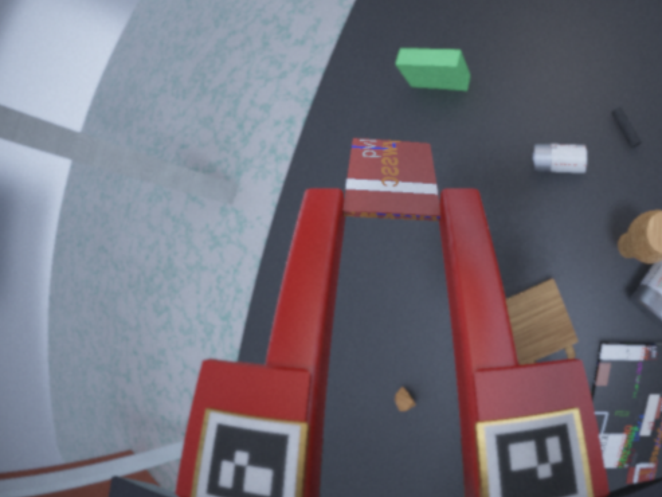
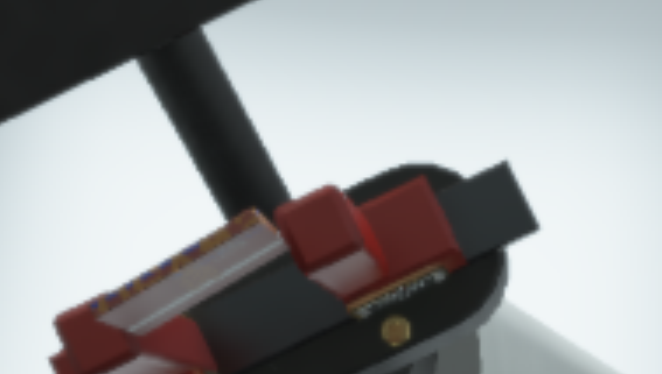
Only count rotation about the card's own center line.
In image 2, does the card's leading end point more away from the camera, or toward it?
toward
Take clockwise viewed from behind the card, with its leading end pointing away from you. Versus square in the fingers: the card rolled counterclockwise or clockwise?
clockwise
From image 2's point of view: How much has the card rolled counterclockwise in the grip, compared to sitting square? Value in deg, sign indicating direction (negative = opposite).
+4.9
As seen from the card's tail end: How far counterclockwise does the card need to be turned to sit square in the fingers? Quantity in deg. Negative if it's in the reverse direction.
+4.9
